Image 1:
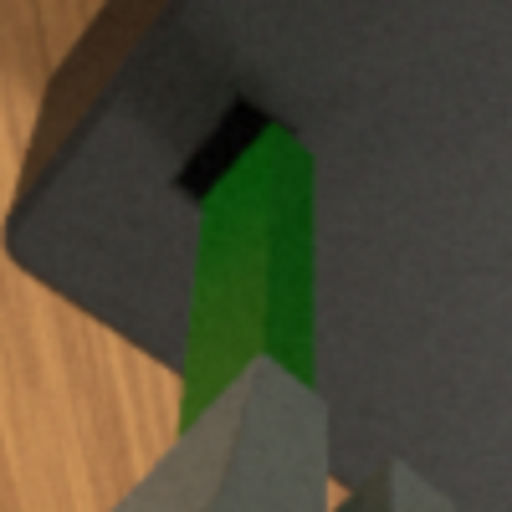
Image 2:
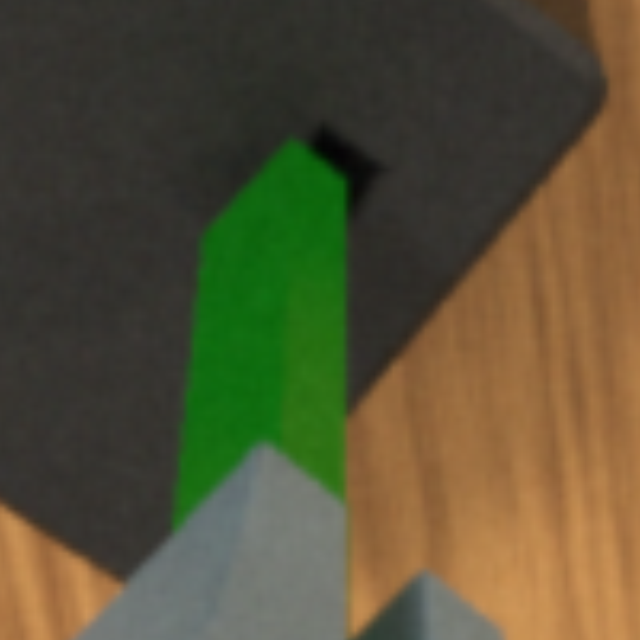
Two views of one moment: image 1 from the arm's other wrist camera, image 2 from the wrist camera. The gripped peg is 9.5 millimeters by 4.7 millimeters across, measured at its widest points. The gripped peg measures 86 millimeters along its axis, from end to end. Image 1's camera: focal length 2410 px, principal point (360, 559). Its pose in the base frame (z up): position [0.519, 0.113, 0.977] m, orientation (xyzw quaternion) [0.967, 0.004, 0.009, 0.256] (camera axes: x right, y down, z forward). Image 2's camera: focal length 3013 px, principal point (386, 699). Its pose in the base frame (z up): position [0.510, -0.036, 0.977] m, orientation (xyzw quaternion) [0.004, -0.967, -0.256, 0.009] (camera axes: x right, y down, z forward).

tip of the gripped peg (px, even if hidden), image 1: (259, 176)
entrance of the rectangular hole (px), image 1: (230, 159)
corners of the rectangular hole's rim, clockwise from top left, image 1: (240, 98), (288, 133), (221, 218), (173, 185)
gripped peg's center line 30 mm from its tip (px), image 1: (250, 315)
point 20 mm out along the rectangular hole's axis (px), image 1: (222, 246)
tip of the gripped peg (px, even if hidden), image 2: (273, 205)
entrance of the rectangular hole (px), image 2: (310, 206)
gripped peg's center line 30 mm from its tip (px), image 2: (265, 378)
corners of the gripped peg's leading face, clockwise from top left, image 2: (293, 144), (333, 178), (254, 265), (213, 231)
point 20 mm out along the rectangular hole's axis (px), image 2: (308, 315)
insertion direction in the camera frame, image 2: [-0.02, -0.49, 0.87]
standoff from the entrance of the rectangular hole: 2.0 mm
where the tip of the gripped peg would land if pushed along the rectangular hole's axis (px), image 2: (274, 195)
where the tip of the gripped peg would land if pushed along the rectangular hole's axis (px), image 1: (259, 168)
